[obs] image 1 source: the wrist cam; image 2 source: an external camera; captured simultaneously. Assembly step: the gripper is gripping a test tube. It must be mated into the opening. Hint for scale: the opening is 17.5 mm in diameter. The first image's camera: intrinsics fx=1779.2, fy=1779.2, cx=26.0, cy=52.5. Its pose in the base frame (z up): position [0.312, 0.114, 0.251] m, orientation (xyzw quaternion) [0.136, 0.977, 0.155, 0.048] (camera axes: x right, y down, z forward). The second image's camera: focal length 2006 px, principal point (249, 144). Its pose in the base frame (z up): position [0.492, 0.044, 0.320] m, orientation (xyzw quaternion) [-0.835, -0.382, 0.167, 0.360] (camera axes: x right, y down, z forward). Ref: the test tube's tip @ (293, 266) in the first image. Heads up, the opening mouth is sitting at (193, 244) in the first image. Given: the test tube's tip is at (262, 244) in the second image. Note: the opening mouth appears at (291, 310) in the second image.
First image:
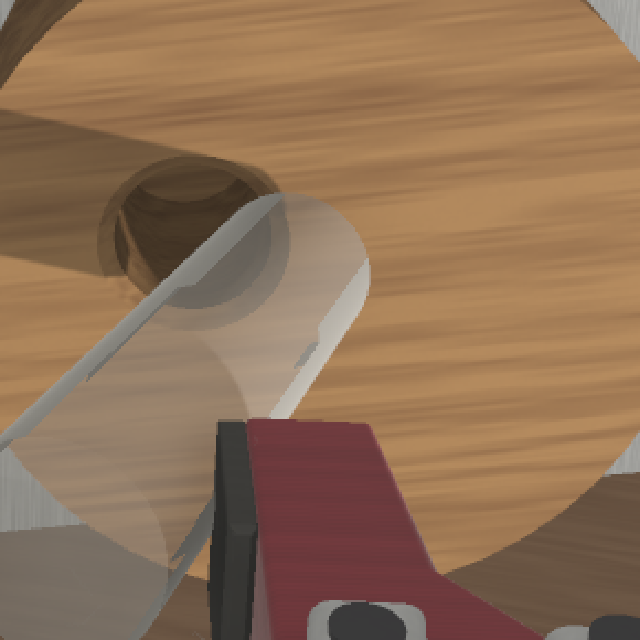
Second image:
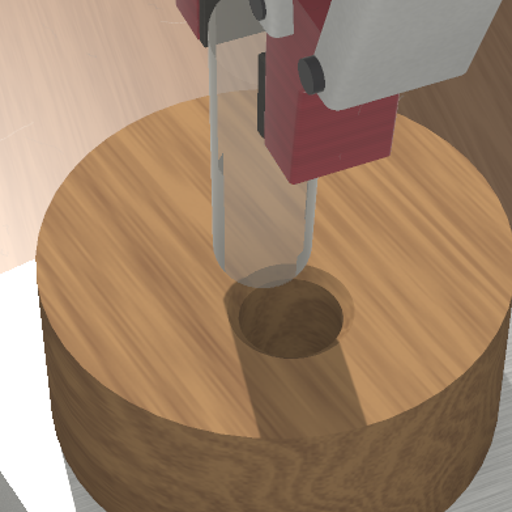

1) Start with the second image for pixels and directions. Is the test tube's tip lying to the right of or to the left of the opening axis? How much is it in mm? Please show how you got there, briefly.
Leading end at (262, 244), opening at (291, 310)
Gap along the axis ≈ 6.0 mm
Pushed straight in, it lands at (262, 269)
Its miss has a component of 28.9 px to the left
Scale that way ≈ 5.95 px/mm
Offset = 28.9 / 5.95 = 4.9 mm
Answer: Left, 4.9 mm
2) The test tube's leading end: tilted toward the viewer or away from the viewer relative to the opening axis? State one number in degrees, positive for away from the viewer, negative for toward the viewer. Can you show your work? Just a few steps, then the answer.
If it were straight, the test tube would be seen about 44° from end-on
It's seen about 24° from end-on
Its rear end leans 44 - 24 = 20° toward the viewer, so its leading end points away from the viewer
Answer: 20
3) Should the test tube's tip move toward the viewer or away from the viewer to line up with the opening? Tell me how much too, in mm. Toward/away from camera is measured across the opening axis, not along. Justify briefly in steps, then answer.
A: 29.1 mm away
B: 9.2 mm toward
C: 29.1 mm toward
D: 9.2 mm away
The second image: leading end at (262, 244), opening at (291, 310)
The first image: leading end at (293, 266), opening at (193, 244)
Let g be the gap along the axis, d the offset away from the second image's camera, and s the offset to the right in the second image
s ≈ -4.9 mm
In the second image it looks 10.8 mm out along the axis: 0.67 g + 0.74 d + 0.01 s = 10.8
In the first image it looks 10.4 mm across the axis (right is positive): 0.85 d - 0.52 s = 10.4
Solving: g = 6.0 mm, d = 9.2 mm
Answer: B
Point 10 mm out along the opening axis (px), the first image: (196, 284)
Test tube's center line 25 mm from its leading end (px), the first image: (231, 339)
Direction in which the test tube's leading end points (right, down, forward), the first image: [0.37, -0.16, 0.91]
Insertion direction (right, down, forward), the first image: [0.05, -0.32, 0.95]
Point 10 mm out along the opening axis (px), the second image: (291, 268)
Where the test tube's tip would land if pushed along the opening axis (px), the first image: (288, 242)
